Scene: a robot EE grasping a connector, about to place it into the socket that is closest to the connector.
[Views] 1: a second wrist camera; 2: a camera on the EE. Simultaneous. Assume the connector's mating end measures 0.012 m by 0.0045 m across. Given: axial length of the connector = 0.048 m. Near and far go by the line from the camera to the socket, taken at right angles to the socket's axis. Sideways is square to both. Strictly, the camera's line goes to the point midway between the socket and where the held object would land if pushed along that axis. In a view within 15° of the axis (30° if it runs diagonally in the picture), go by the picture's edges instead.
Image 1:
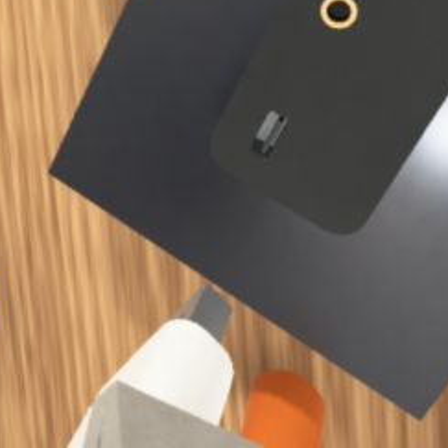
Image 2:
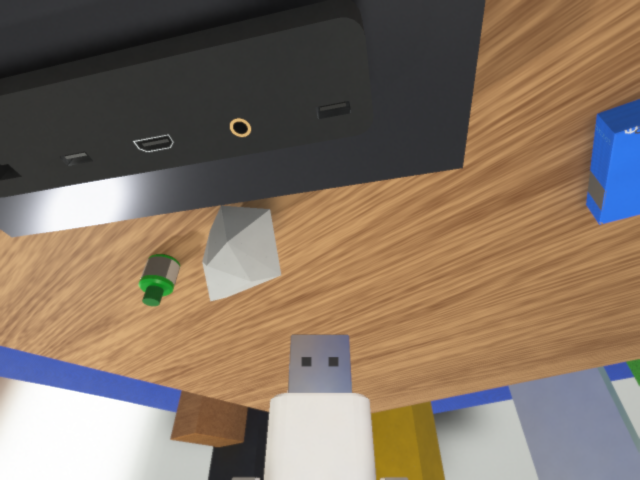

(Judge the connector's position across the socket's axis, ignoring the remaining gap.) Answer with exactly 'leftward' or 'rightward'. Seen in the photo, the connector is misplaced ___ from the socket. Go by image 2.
leftward

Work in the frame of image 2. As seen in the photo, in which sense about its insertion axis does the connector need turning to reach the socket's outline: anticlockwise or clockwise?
anticlockwise

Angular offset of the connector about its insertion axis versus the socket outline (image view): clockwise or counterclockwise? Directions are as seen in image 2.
clockwise

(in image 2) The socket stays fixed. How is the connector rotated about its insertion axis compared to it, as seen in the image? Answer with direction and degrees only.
clockwise 12 degrees
